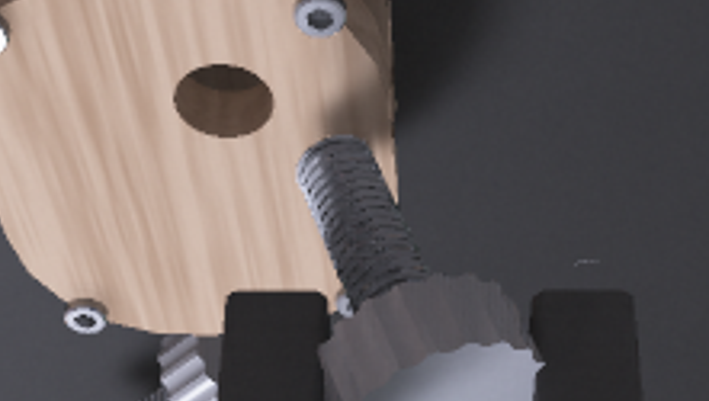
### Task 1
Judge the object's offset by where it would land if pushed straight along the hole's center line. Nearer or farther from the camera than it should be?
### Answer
farther

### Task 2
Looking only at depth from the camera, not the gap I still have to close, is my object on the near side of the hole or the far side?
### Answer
It's on the far side.

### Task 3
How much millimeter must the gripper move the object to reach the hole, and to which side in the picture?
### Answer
11 mm to the left

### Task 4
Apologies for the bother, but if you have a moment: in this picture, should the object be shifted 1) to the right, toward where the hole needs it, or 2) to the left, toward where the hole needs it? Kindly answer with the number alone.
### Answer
2

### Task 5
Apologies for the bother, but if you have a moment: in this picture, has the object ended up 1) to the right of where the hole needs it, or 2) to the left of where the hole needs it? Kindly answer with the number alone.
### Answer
1

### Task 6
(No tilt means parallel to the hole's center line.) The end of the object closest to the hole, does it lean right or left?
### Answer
It leans left.

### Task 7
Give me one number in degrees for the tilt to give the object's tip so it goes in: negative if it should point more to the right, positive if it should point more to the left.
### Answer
-18.2°

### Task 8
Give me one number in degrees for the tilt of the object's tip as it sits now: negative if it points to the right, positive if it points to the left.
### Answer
+18.2°
